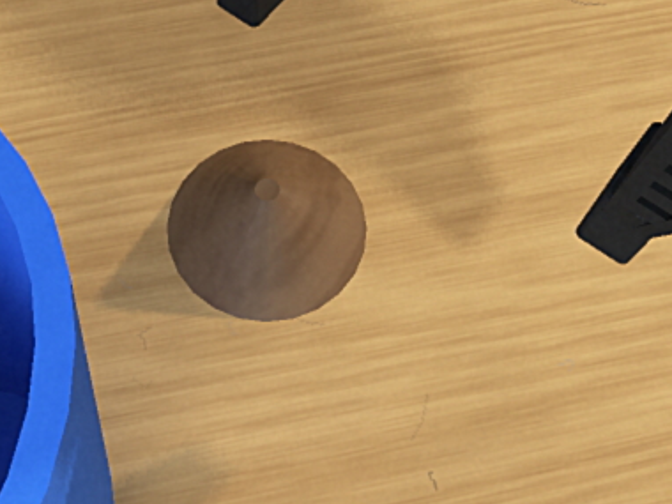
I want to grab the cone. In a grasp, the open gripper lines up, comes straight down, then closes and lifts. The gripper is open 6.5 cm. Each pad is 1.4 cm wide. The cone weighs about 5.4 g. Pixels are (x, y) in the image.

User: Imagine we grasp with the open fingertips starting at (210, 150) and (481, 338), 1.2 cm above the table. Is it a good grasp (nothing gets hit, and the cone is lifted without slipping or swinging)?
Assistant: No.
